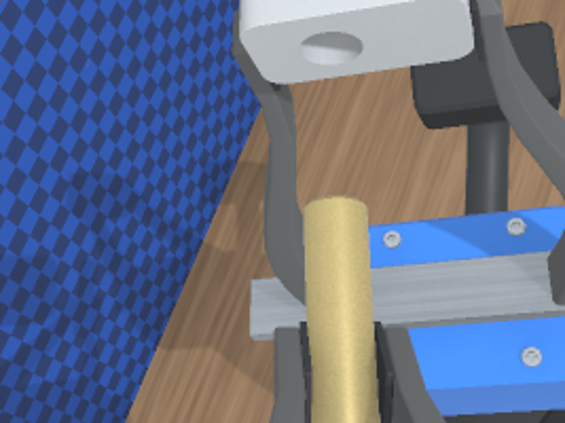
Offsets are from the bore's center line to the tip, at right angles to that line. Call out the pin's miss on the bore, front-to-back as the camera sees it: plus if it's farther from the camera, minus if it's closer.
+7.1 mm
